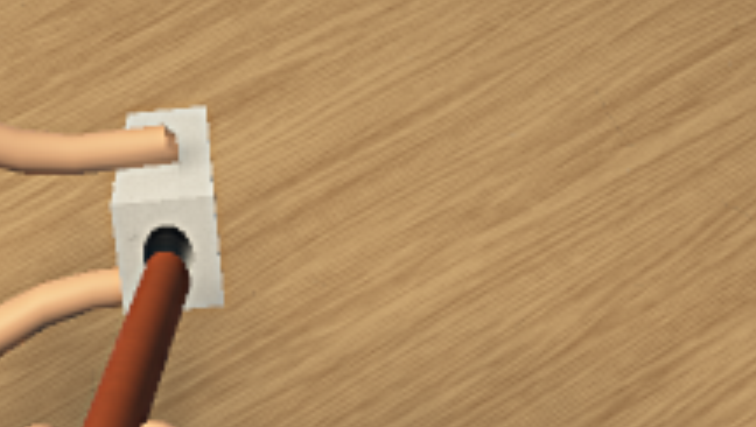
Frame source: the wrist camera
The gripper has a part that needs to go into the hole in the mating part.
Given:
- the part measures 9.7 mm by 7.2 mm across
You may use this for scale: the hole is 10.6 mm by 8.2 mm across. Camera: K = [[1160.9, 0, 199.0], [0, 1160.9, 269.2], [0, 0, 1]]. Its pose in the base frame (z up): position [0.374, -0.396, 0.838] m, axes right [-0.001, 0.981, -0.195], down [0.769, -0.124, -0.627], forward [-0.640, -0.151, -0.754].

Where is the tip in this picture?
(167, 278)
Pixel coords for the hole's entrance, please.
(168, 256)
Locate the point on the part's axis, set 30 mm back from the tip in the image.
(125, 398)
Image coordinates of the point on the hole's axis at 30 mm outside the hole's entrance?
(166, 330)
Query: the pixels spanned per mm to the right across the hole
6.2
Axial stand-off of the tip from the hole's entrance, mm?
10.0 mm
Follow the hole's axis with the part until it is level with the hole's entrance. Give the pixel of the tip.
(168, 256)
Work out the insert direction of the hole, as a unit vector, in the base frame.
[-0.87, -0.11, -0.48]
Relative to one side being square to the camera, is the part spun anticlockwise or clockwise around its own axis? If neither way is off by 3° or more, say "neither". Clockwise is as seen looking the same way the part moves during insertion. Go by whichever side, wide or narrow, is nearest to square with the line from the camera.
anticlockwise
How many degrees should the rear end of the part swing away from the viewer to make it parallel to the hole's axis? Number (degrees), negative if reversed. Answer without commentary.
-11.4
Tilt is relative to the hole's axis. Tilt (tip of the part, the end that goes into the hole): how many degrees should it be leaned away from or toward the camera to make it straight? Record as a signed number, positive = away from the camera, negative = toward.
11.4°
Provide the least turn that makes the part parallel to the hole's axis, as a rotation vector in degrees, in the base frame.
[-5, -9, 11]
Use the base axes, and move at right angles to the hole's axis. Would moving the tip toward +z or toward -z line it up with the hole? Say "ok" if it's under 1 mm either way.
ok
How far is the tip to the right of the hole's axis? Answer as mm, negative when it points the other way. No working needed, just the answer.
0.0
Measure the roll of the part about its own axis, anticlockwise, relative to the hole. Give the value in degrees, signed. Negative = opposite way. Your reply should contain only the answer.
-3.0
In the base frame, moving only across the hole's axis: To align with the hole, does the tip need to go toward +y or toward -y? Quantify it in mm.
0.0 mm
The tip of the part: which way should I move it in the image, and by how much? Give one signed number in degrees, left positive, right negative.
9.7°
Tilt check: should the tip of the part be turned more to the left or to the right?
left
